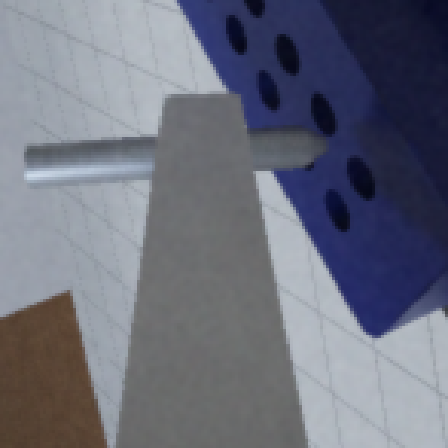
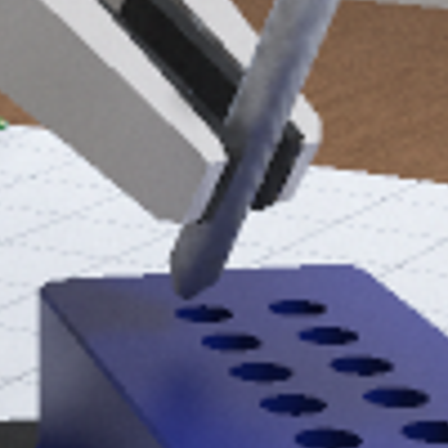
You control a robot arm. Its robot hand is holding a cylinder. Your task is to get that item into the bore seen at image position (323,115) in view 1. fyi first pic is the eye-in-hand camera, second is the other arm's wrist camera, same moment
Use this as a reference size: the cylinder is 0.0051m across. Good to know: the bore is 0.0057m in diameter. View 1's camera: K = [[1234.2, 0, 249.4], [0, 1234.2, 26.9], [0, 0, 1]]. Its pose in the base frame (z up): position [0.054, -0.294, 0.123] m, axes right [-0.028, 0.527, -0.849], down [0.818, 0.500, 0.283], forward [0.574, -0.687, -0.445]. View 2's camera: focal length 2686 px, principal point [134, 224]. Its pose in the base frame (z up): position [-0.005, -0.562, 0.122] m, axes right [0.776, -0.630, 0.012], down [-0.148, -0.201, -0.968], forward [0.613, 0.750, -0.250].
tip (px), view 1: [326, 144]
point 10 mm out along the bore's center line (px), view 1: [253, 141]
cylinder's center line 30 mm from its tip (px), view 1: [69, 163]
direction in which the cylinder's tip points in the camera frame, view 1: [0.99, -0.07, 0.08]
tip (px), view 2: [183, 293]
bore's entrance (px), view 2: [231, 342]
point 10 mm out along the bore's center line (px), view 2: [234, 235]
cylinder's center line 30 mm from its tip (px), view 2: [298, 21]
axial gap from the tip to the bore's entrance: 3.5 mm
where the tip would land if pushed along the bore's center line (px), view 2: [183, 329]
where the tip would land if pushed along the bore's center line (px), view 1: [350, 134]

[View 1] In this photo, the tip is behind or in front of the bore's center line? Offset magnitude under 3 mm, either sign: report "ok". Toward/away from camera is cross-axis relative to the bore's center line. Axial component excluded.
in front

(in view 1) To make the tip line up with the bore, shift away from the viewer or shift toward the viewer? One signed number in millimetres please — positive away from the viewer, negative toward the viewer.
4.6

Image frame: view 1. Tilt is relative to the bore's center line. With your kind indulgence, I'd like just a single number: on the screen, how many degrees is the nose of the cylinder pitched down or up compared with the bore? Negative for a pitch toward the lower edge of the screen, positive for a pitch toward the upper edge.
-17°

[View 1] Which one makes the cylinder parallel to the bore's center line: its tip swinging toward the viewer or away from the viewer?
away

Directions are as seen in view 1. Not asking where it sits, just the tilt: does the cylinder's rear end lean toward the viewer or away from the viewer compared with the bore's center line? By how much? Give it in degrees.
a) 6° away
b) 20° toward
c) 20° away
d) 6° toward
c

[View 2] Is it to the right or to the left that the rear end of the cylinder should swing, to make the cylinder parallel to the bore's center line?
left

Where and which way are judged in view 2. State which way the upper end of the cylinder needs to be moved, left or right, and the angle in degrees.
Left, 18 degrees
